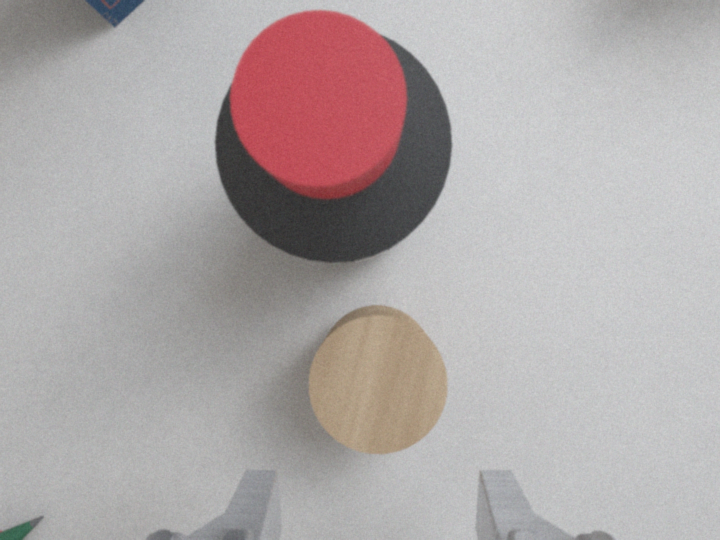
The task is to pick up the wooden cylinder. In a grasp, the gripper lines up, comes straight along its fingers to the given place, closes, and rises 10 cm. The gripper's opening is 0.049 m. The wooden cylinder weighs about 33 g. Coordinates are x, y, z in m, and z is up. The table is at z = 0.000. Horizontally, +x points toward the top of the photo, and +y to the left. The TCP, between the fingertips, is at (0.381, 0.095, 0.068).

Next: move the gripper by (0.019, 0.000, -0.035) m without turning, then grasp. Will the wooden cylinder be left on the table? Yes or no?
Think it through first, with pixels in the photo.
Open fingertips: (296, 393) and (456, 393)
Their height above the table: 0.033 m
Way in: clear.
The fingers overlap it by 0.014 m from their tips.
Width at the pads: 0.039 m
Once gripped, the pads press on it head-on.
Weight: about 33 g
Center of mass: (377, 371)
The pads can hold that.
Answer: No
